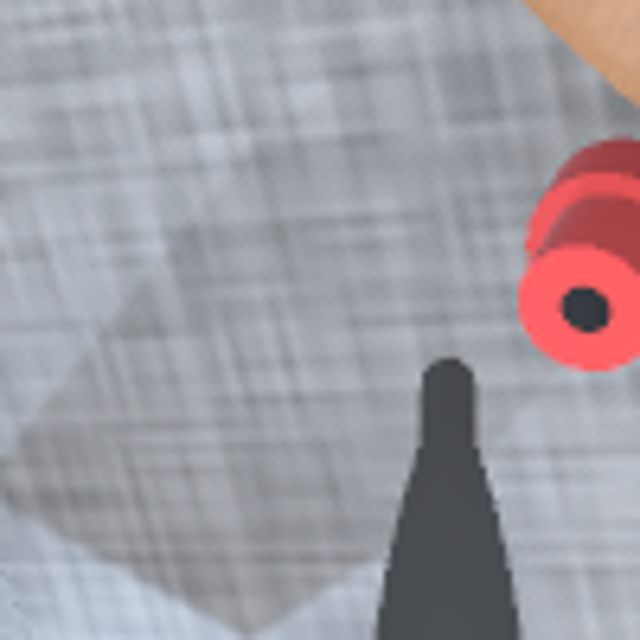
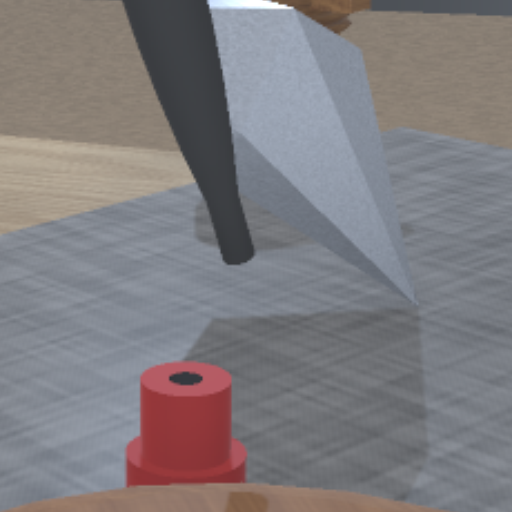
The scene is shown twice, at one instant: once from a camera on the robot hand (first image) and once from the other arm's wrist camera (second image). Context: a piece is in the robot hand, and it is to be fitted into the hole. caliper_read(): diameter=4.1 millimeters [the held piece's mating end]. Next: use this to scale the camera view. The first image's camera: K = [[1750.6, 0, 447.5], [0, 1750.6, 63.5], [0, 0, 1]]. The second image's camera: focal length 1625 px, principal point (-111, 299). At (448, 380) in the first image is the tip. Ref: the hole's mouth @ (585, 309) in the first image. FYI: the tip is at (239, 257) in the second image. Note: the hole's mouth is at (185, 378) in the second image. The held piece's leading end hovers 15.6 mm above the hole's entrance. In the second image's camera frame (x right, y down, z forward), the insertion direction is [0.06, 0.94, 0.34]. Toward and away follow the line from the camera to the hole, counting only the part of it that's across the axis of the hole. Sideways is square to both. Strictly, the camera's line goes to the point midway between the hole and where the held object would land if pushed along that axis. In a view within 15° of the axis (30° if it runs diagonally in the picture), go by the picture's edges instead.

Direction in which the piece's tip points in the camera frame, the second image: [0.34, 0.85, 0.41]
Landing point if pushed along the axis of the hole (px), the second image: (237, 370)

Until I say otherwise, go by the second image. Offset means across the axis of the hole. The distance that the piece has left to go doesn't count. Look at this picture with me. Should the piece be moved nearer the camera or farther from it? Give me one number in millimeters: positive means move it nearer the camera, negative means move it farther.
+2.9 mm

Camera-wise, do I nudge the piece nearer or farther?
nearer

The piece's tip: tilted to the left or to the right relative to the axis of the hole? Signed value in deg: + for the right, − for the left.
15

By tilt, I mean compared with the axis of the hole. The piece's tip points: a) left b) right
b
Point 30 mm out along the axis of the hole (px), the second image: (186, 153)
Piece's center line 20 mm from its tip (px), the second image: (198, 116)
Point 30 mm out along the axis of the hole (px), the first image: (485, 517)
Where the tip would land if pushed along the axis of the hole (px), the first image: (502, 286)
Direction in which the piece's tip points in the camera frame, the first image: [0.00, -0.37, 0.93]
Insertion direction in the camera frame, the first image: [0.30, -0.34, 0.89]

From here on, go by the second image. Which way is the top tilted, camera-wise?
Toward the camera.
